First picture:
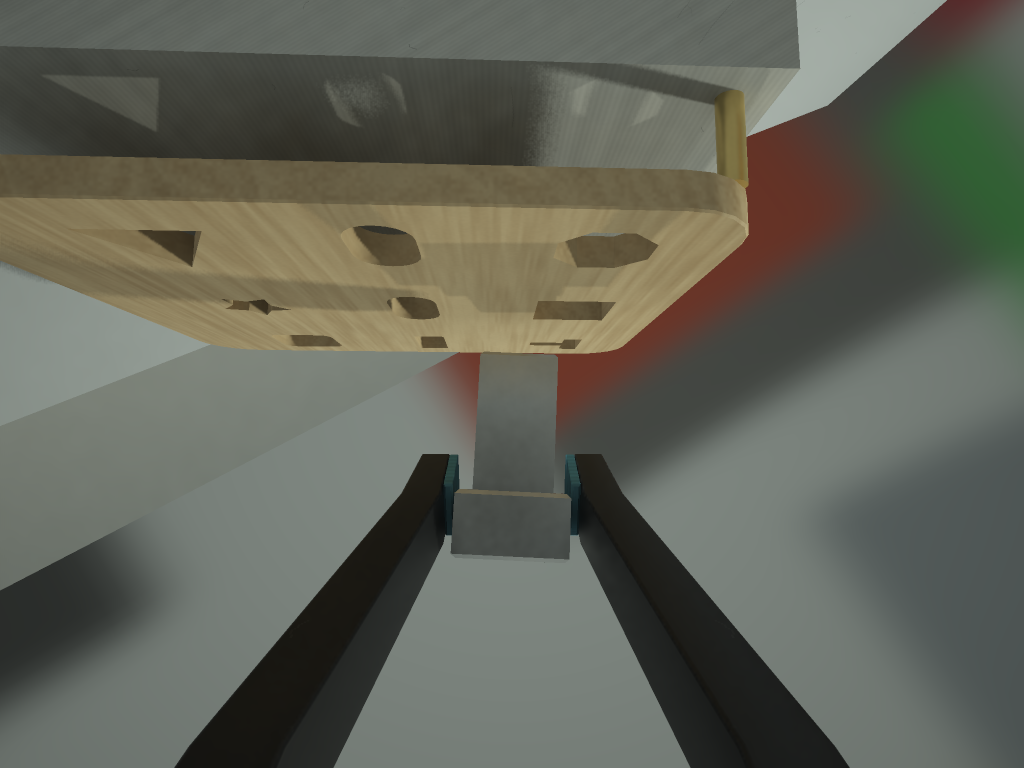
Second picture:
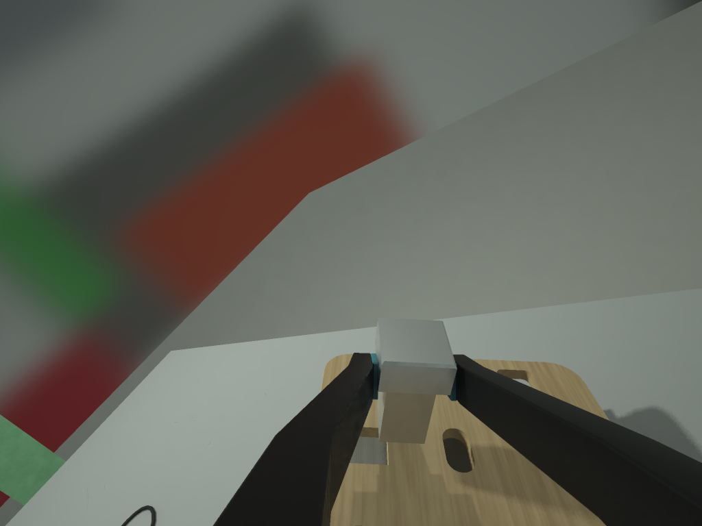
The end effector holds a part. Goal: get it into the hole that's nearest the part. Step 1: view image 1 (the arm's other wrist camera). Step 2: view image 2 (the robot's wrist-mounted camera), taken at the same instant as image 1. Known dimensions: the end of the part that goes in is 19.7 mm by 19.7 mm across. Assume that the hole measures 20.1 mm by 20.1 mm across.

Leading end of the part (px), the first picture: (518, 360)
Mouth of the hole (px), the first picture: (572, 311)
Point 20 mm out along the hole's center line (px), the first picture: (572, 383)
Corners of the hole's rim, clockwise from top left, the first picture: (538, 300), (616, 302), (601, 320), (532, 319)
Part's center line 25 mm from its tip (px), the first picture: (514, 453)
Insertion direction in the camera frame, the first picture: [0.01, -0.99, 0.13]
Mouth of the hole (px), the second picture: (366, 444)
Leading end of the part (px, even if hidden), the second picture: (399, 424)
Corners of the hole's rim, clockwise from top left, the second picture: (346, 426), (387, 428), (388, 465), (343, 462)
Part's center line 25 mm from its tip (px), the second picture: (406, 385)
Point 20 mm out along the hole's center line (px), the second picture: (368, 414)
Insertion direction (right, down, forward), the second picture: [-0.02, 0.89, 0.46]
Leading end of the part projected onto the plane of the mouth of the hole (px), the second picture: (397, 445)
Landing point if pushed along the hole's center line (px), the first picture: (519, 310)

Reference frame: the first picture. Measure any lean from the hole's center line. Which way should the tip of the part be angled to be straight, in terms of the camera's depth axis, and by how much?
Toward the camera, 3°

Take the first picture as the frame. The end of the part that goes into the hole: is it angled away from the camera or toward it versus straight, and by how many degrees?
Away from the camera, 3°

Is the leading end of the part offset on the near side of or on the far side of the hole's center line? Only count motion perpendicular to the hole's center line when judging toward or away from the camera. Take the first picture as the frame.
Near side

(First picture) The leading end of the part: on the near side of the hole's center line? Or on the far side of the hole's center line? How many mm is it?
1 mm to the near side

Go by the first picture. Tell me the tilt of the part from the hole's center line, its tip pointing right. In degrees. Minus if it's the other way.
+2

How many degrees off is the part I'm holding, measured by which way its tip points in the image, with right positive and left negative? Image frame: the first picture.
2°

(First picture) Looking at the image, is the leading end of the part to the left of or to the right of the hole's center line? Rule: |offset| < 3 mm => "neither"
Left

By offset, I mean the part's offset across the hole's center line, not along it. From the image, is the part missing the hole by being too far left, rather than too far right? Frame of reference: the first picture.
Yes

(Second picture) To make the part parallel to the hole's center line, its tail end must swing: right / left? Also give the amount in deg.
3° left

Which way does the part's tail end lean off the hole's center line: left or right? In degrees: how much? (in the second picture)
3° right
